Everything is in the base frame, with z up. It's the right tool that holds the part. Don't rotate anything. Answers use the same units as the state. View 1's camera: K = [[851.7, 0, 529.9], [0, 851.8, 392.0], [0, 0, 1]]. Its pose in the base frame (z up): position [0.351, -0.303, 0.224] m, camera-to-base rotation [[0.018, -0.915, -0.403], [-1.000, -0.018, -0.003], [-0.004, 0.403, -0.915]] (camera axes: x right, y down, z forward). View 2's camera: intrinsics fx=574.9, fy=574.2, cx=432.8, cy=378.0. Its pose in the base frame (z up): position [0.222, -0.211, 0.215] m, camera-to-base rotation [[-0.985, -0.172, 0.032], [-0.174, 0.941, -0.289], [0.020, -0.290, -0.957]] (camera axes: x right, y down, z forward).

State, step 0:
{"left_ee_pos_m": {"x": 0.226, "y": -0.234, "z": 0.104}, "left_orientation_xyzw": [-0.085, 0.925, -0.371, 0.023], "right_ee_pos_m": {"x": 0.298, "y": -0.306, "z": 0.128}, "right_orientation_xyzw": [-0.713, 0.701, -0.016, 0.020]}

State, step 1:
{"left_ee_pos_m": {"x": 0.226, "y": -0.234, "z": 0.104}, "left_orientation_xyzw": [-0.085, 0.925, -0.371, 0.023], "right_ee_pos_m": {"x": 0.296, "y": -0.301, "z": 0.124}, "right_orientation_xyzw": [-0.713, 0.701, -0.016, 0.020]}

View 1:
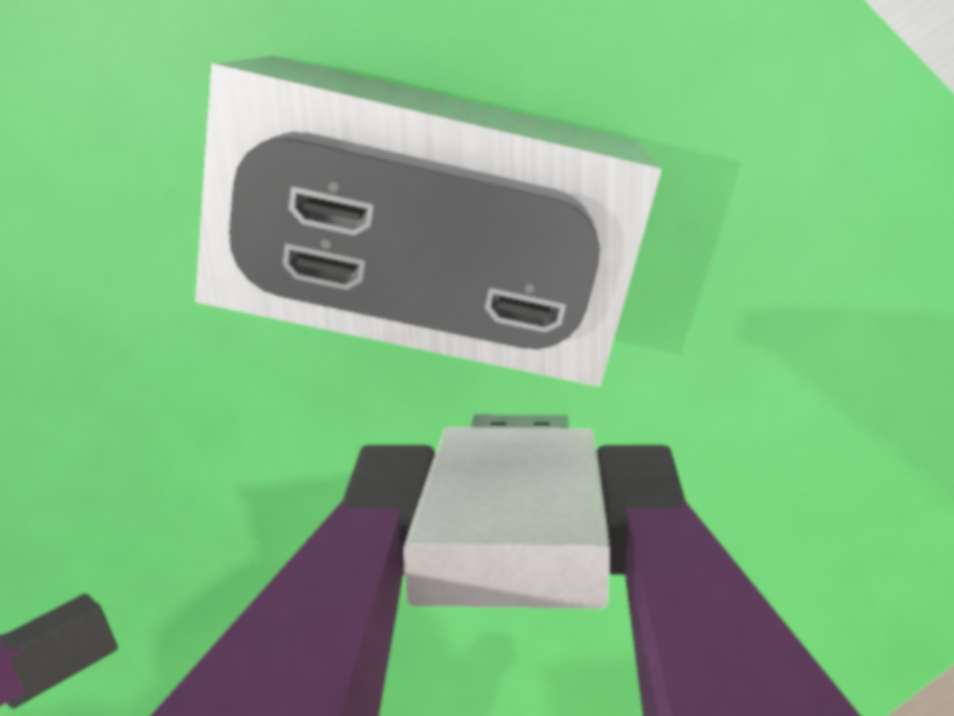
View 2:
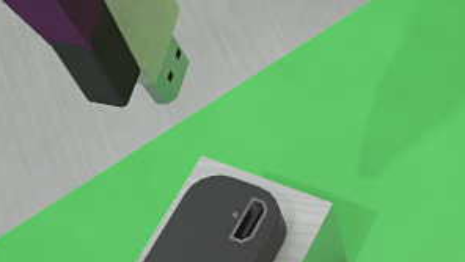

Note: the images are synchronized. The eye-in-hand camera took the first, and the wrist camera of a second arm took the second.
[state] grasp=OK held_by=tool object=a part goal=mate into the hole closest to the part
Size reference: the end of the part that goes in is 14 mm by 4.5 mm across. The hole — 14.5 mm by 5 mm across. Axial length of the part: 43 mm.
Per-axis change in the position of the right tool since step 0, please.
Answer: {"x": -0.002, "y": 0.005, "z": -0.004}
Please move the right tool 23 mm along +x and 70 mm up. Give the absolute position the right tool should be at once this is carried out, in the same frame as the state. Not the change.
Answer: {"x": 0.319, "y": -0.301, "z": 0.194}
